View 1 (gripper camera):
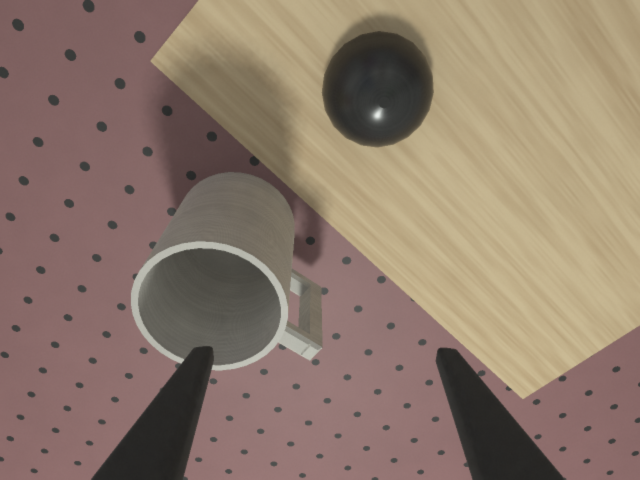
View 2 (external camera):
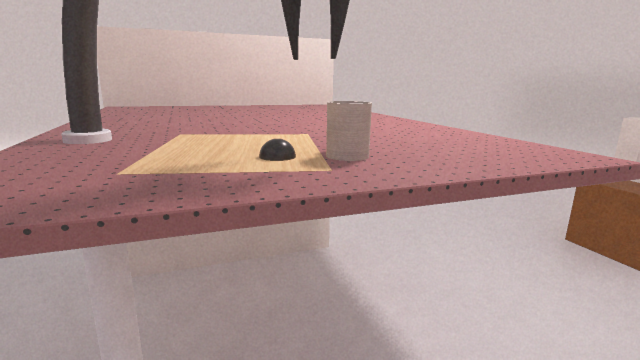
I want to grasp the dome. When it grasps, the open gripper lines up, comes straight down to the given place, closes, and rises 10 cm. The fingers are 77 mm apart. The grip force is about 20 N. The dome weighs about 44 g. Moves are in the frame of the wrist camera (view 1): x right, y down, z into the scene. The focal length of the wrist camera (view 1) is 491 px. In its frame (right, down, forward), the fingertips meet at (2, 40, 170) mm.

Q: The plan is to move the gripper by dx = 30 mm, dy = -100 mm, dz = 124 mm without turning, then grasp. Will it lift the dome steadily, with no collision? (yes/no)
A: no

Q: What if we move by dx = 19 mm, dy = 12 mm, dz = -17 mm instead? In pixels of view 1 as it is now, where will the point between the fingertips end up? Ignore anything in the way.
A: (388, 407)

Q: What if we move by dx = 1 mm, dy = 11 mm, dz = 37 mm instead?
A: (327, 360)

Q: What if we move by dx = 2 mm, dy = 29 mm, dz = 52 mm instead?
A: (328, 391)

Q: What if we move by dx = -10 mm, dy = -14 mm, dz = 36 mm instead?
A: (300, 300)

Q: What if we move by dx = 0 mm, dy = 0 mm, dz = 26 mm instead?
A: (324, 339)

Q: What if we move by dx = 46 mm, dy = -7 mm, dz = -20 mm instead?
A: (475, 346)

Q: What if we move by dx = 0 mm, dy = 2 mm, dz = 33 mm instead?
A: (324, 340)

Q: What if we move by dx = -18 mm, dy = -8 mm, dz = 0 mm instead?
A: (274, 332)
